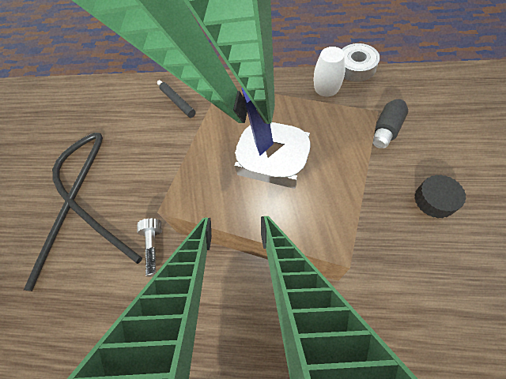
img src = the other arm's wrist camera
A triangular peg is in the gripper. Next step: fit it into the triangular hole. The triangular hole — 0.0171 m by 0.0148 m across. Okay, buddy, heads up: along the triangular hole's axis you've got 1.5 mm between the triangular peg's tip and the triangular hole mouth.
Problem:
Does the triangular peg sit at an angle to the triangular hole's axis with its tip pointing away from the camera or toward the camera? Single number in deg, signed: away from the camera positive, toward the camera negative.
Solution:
-5
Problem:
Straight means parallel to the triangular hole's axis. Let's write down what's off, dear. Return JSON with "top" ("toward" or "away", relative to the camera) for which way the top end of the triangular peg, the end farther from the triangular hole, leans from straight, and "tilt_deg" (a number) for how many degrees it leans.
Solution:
{"top": "away", "tilt_deg": 5}
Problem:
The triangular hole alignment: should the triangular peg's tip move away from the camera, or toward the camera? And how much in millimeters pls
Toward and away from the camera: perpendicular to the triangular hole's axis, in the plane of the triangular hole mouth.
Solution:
Away, 0.6 mm
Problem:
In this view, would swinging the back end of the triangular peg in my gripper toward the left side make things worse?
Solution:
Yes
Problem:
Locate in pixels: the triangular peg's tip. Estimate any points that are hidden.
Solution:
(262, 147)
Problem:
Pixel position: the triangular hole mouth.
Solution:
(271, 147)
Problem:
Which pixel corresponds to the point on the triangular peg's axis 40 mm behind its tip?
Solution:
(253, 103)
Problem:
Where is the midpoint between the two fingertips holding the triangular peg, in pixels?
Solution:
(256, 114)
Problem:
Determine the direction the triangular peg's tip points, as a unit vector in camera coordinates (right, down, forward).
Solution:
[0.17, 0.52, 0.84]
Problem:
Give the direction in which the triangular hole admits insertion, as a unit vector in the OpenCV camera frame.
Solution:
[0.09, 0.45, 0.89]
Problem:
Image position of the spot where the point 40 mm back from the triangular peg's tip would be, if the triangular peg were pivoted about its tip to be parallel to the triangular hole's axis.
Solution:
(258, 107)
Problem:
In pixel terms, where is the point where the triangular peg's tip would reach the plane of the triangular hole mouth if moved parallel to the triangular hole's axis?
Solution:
(262, 148)
